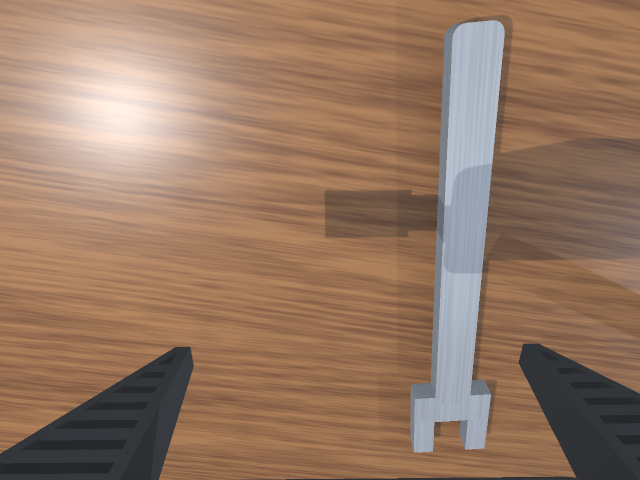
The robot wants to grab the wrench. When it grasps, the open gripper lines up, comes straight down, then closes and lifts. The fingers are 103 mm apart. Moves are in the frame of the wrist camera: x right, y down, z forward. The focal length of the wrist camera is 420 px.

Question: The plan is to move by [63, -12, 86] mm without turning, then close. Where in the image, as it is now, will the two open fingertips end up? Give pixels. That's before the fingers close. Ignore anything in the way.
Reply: [364, 287] and [563, 285]

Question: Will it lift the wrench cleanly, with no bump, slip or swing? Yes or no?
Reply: Yes

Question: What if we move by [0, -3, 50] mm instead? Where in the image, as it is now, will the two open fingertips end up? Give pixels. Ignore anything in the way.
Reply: [227, 317] and [465, 315]

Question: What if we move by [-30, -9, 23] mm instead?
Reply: [130, 313] and [409, 310]

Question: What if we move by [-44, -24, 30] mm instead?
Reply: [100, 271] and [367, 269]
